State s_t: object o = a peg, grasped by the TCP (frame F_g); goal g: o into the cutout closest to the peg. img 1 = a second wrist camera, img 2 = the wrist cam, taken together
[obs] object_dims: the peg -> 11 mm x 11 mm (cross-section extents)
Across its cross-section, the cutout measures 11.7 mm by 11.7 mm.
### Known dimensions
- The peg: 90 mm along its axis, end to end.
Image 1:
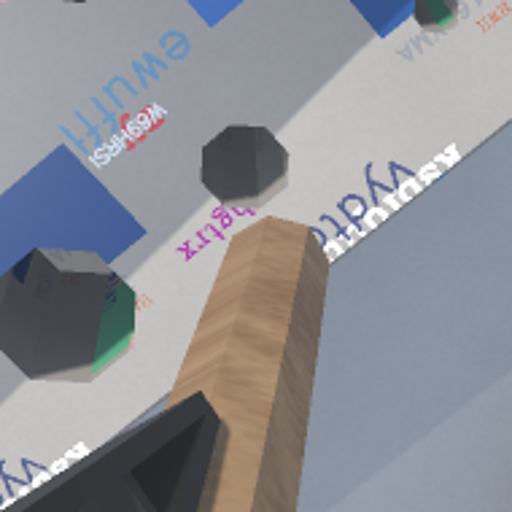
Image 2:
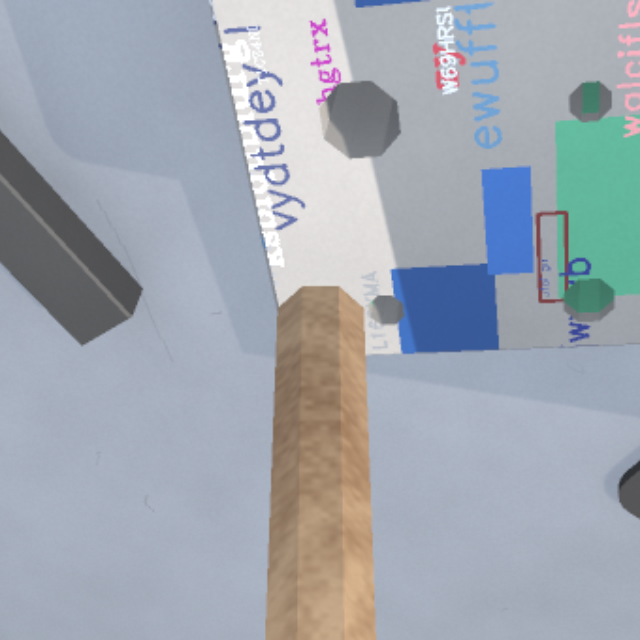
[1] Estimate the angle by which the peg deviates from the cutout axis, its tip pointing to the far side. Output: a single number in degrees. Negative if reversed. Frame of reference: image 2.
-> 3
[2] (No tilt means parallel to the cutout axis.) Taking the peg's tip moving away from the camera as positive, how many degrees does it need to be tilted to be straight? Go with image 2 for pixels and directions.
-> -3°
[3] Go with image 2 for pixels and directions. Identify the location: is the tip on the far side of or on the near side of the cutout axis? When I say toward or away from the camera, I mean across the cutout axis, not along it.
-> far side
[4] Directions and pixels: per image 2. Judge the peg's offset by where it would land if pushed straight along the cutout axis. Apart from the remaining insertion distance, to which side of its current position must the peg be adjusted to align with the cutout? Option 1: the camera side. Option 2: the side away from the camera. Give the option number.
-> 1
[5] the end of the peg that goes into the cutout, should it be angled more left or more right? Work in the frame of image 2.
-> right
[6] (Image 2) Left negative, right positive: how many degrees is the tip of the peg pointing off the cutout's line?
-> -8°
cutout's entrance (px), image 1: (244, 167)
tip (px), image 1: (276, 267)
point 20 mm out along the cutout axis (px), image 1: (247, 216)
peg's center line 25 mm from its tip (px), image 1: (258, 335)
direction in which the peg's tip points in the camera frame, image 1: [0.00, -0.26, 0.97]
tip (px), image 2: (320, 322)
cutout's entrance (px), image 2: (359, 120)
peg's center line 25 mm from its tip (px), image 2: (320, 450)
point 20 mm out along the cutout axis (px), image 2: (342, 195)
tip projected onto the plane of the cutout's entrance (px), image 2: (362, 144)
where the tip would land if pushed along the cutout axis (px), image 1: (266, 151)
